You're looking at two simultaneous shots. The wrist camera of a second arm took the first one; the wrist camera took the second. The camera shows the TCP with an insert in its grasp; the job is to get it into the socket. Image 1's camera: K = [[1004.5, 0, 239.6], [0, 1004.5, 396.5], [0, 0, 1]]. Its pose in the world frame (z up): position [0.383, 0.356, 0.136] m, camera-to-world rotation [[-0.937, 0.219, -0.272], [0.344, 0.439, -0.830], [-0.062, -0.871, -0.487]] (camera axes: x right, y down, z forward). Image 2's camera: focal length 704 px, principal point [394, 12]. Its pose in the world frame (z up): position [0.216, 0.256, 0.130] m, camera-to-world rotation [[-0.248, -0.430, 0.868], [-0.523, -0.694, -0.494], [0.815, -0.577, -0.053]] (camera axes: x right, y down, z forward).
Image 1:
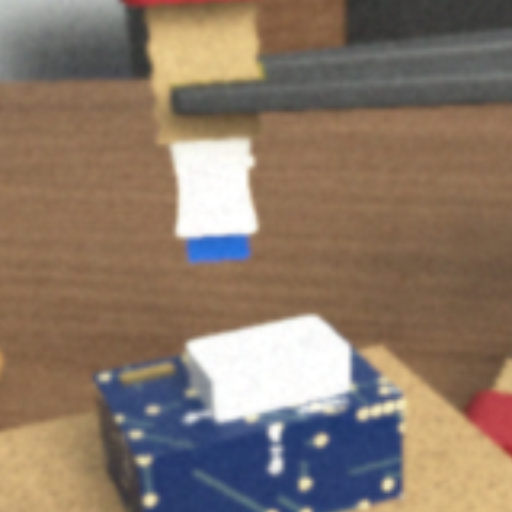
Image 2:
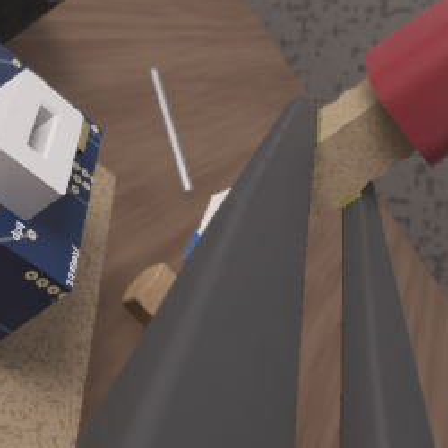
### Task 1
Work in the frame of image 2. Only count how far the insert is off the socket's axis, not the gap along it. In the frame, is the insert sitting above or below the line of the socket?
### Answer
Below
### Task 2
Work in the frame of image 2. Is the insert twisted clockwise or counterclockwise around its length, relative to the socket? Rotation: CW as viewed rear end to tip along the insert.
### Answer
Clockwise
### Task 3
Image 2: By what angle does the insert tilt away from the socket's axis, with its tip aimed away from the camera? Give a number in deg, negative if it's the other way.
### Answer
0
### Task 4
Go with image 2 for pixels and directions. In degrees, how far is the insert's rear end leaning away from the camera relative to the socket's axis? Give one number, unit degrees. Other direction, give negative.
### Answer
0
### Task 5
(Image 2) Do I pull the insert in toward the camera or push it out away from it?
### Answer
Pull it in toward the camera, 14.0 mm.
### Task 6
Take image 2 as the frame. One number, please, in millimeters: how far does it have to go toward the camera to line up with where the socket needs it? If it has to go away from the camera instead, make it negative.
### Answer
+14.0 mm
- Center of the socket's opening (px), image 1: [266, 345]
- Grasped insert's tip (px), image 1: [218, 257]
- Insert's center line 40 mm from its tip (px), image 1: [203, 49]
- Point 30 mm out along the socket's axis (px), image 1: [257, 171]
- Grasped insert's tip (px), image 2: [192, 250]
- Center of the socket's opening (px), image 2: [44, 128]
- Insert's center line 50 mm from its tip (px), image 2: [399, 105]
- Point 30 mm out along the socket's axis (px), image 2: [179, 30]
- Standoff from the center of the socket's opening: 2.2 mm
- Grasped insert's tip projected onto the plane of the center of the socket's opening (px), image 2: [184, 256]
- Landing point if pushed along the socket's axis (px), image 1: [219, 267]
